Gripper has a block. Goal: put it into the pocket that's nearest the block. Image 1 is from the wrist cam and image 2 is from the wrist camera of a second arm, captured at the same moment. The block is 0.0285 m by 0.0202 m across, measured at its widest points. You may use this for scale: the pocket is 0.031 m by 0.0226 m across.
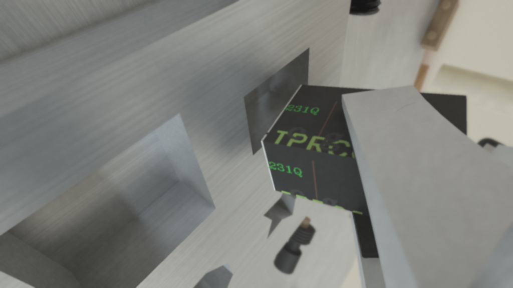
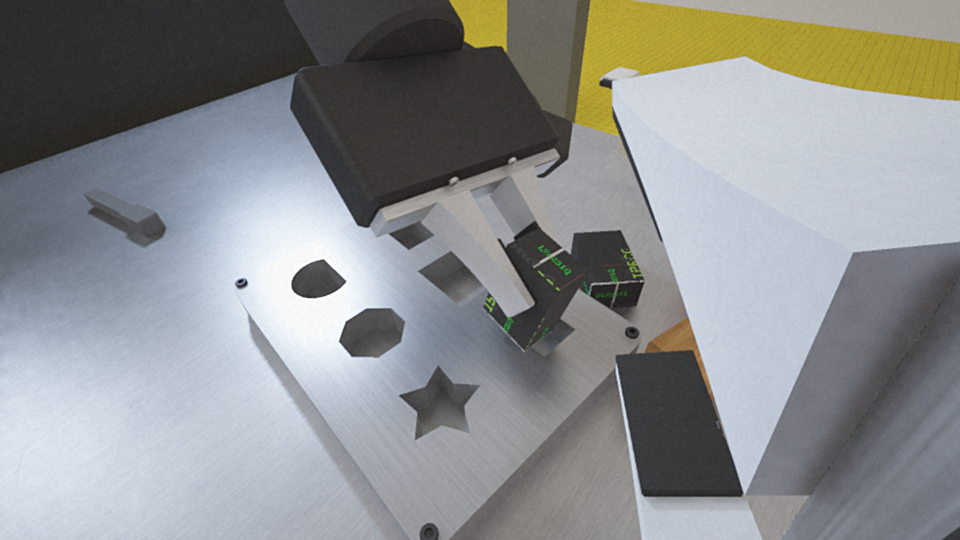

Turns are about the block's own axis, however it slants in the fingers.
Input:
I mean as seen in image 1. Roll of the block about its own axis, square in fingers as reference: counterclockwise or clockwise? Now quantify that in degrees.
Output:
0°
